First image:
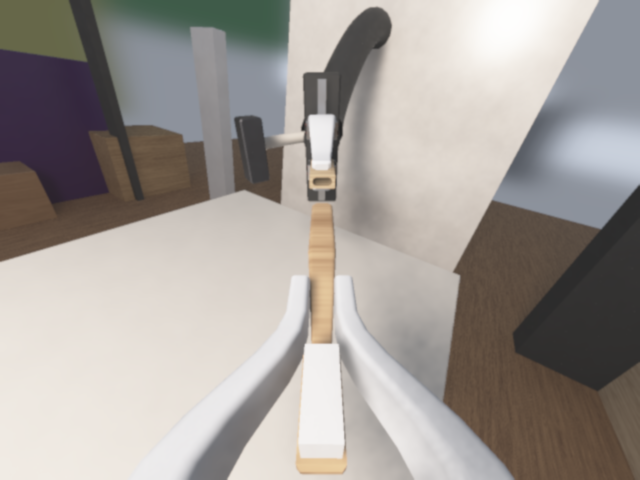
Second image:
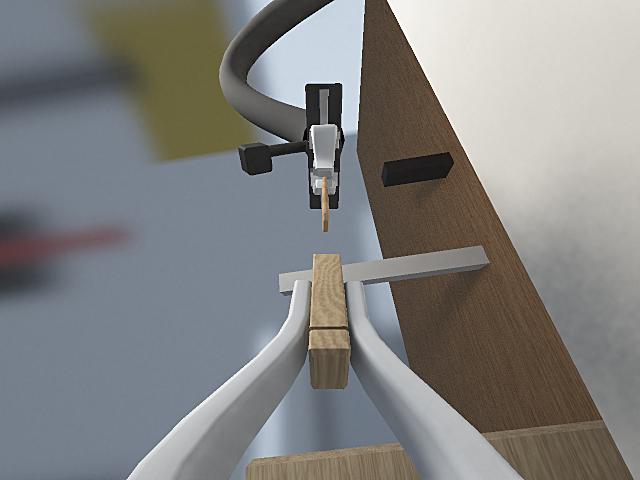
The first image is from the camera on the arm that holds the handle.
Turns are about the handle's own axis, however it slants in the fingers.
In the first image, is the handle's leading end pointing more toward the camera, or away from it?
away

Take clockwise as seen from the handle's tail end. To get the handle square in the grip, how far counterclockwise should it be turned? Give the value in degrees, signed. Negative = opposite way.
0

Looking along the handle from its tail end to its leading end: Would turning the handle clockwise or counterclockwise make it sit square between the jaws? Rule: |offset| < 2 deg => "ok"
ok
